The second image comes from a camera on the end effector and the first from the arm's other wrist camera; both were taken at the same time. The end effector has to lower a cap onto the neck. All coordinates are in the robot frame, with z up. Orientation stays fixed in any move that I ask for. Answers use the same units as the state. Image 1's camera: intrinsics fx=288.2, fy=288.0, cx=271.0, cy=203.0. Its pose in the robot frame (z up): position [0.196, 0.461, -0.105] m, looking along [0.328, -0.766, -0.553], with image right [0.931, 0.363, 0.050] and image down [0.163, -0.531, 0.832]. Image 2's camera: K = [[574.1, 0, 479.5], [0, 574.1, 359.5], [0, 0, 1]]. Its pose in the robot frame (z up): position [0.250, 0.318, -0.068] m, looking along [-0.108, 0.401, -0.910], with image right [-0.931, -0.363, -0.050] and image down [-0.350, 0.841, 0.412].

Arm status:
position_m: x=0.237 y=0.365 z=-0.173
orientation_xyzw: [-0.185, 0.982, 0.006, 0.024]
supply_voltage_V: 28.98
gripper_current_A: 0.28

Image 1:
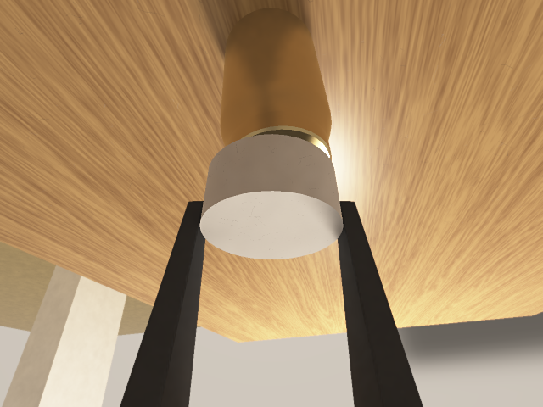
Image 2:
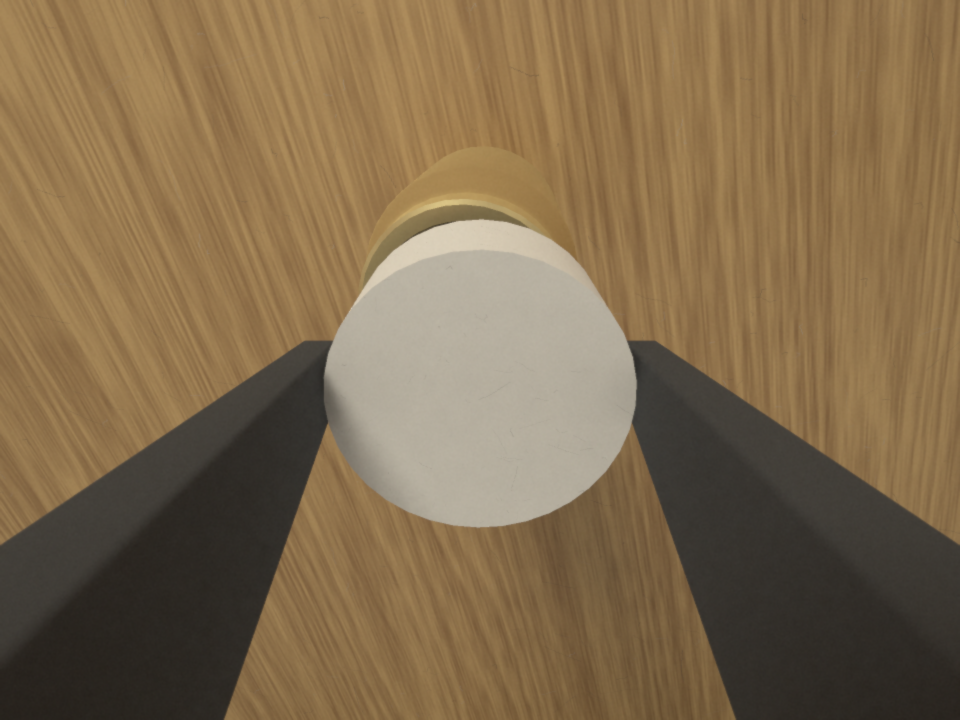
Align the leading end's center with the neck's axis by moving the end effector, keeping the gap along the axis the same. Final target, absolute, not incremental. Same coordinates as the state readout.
x=0.243 y=0.362 z=-0.173

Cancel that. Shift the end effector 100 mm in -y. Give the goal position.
x=0.237 y=0.265 z=-0.173

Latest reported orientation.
[-0.185, 0.982, 0.006, 0.024]
